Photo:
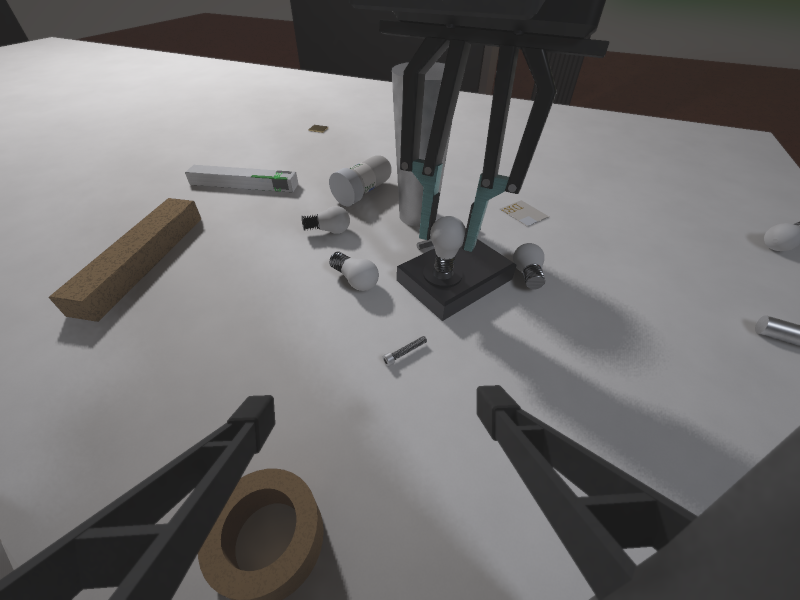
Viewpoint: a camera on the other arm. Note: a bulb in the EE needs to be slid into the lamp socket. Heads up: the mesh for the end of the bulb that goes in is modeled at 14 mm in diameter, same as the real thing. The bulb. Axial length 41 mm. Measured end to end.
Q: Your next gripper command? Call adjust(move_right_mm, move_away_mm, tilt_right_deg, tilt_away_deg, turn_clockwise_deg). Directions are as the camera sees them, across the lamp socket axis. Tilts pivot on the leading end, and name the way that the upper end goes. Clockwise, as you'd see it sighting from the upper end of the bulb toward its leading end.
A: adjust(-0.3, 0.1, 0, 0, 0)
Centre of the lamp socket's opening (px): (442, 272)
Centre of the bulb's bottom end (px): (443, 268)
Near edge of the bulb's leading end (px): (443, 274)
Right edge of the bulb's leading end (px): (453, 269)
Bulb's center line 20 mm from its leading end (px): (446, 245)
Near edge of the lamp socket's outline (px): (442, 279)
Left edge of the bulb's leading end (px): (434, 267)
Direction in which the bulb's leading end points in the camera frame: [-0.02, 0.71, 0.71]
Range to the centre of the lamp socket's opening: 27.4 cm
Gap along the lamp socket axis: 0.41 cm
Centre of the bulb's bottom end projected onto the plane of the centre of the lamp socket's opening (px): (443, 272)
